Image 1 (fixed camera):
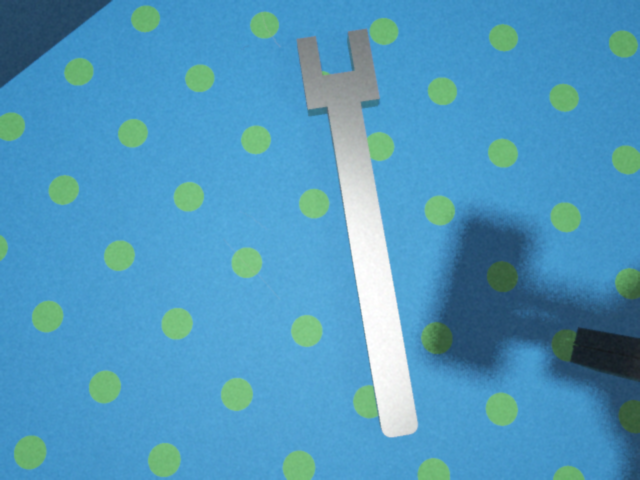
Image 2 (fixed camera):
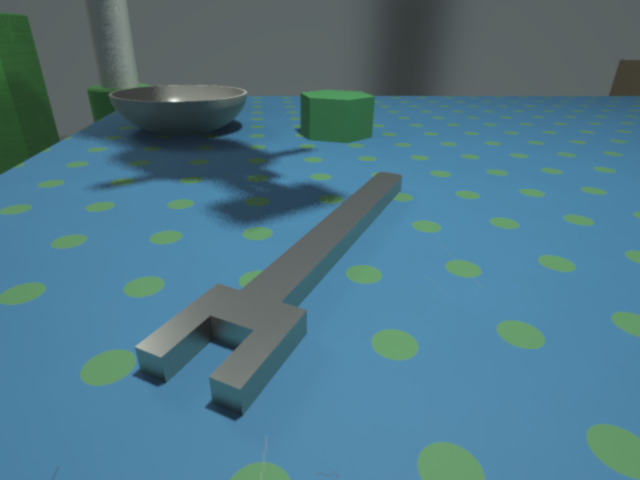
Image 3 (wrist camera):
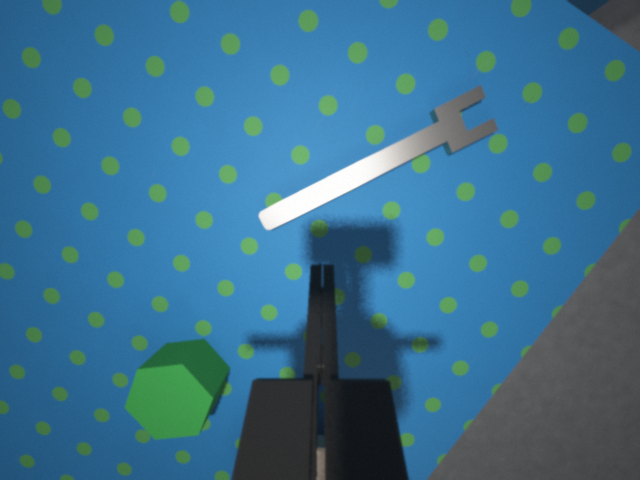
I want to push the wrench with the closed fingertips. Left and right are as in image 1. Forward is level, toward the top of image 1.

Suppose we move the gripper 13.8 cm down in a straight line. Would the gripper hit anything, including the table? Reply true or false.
false
